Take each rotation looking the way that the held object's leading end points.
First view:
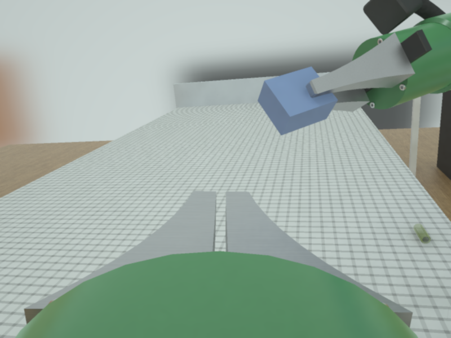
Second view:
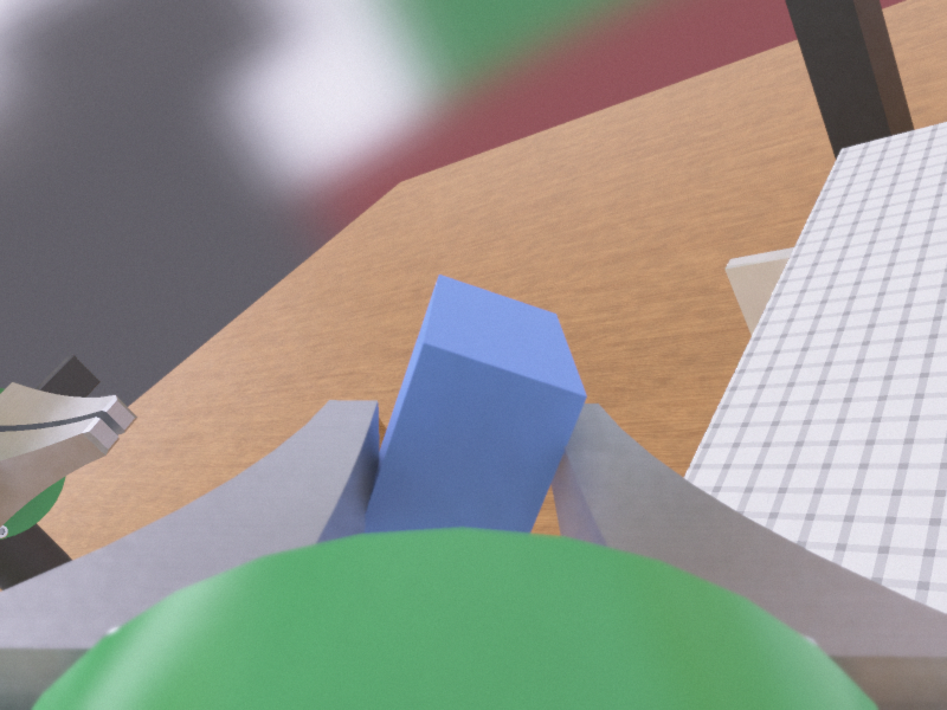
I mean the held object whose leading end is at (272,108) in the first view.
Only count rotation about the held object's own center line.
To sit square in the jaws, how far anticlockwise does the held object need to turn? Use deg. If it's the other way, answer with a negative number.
18
